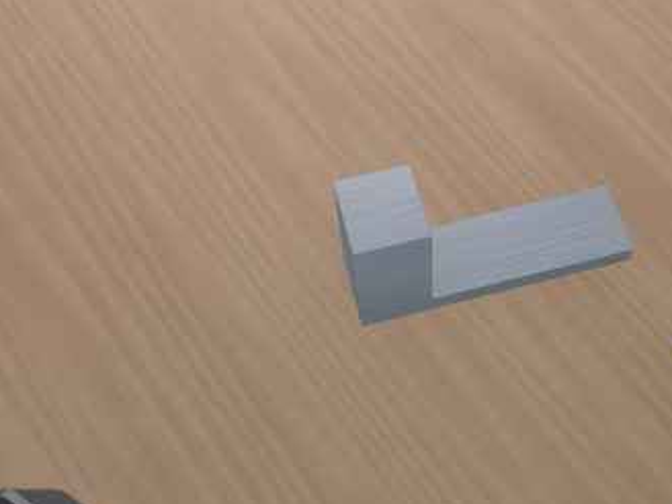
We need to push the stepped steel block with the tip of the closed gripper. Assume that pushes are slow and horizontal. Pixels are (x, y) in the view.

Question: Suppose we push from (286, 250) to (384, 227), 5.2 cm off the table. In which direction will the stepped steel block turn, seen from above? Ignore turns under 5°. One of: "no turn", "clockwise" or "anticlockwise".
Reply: no turn
